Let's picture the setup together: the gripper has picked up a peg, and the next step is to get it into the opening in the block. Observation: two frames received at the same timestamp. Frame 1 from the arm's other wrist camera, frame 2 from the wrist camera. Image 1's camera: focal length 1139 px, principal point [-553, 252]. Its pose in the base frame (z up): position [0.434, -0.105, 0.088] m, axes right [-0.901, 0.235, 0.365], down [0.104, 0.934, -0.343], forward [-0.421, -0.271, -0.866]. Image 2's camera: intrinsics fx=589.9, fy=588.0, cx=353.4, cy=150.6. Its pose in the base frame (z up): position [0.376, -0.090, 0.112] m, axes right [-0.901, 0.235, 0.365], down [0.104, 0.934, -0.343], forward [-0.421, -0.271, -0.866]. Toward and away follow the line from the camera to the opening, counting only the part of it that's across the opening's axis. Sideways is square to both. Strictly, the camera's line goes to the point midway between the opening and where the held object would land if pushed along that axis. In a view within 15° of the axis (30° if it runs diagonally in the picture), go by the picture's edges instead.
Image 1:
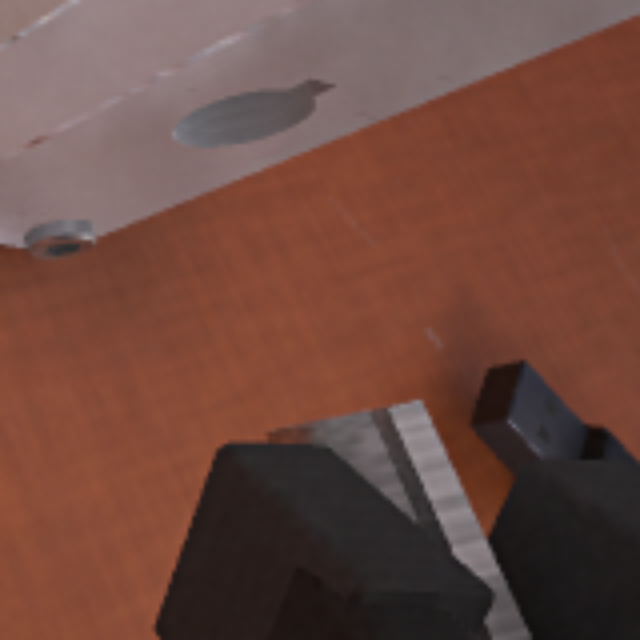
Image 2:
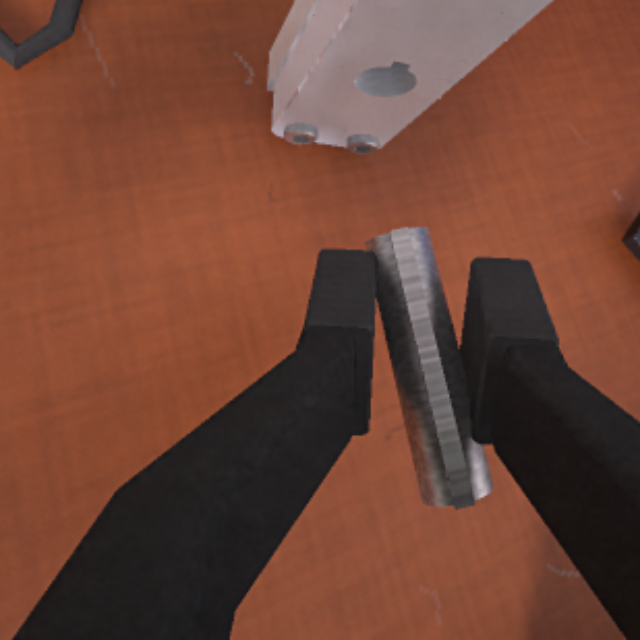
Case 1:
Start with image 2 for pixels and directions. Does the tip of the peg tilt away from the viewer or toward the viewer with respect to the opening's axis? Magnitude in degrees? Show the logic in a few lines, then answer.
If it were straight, the peg would be seen about 76° from end-on
It's seen about 83° from end-on
Its tail end leans 83 - 76 = 7° away from the viewer, so its tip points toward the viewer
So: Toward, 7 deg

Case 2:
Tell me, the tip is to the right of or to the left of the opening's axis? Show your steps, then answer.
Tip at [396, 235], opening at [385, 82]
Gap along the axis ≈ 26.3 mm
Pushed straight in, it lands at [394, 84]
Its miss has a component of 8.5 px to the right
Scale that way ≈ 5.91 px/mm
Offset = 8.5 / 5.91 = 1.4 mm
So: Right

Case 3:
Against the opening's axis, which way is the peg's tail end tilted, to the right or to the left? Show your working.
Tip at [396, 235]
30 mm back along its center line: [446, 445]
If it were straight, that would be at [399, 453]
The difference has a component of 48.4 px to the right
At about 7.34 px/mm, that's 48.4 / 7.34 = 6.6 mm
Its tail end leans asin(6.6 / 30) = 13° that way, so its tip points to the left
So: Right

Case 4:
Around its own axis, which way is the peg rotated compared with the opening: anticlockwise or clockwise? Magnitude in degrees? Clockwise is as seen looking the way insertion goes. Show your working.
Across its tip, its midline runs from [364, 242] to [428, 228]
Matched to the opening, that would run from [367, 240] to [424, 231]
So it's rolled about 23° anticlockwise
So: Anticlockwise, 23 deg

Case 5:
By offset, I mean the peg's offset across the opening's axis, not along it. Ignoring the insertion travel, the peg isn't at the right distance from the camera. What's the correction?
Bring it closer to the camera.

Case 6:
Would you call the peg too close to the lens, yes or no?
No
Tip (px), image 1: [338, 416]
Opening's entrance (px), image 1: [242, 119]
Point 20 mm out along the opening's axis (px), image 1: [303, 337]
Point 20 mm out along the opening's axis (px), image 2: [386, 195]
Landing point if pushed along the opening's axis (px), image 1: [255, 123]
